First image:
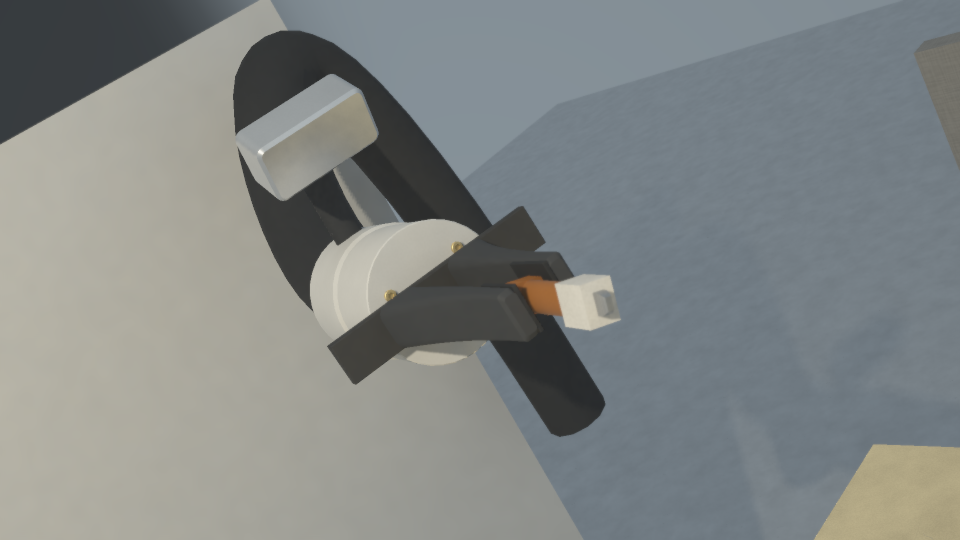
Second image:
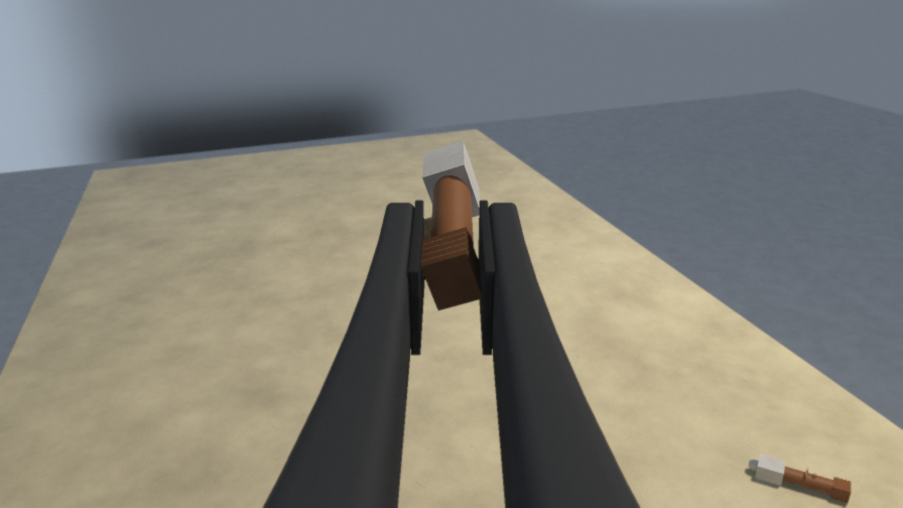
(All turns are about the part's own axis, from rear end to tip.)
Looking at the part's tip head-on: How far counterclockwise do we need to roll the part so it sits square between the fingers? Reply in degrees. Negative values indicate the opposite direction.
18
